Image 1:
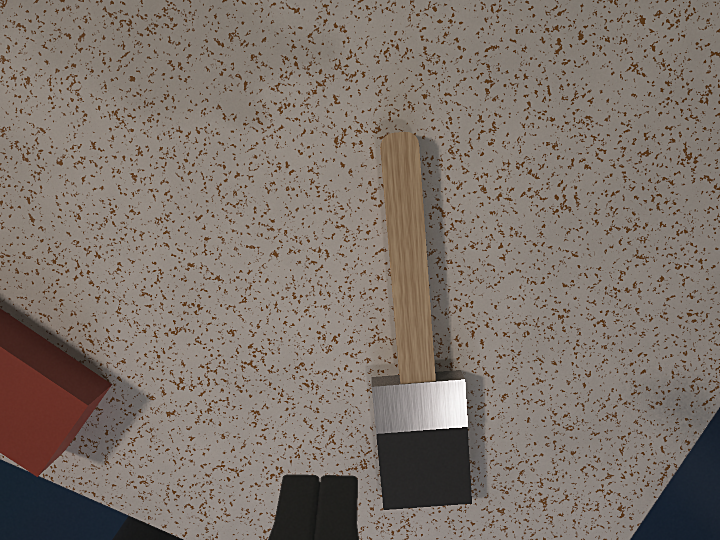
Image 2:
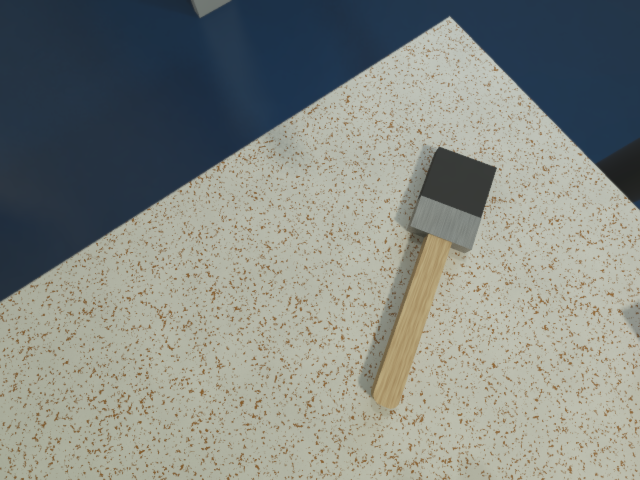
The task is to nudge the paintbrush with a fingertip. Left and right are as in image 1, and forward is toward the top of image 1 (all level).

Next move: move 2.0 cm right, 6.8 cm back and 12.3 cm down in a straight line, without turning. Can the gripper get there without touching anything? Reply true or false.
true
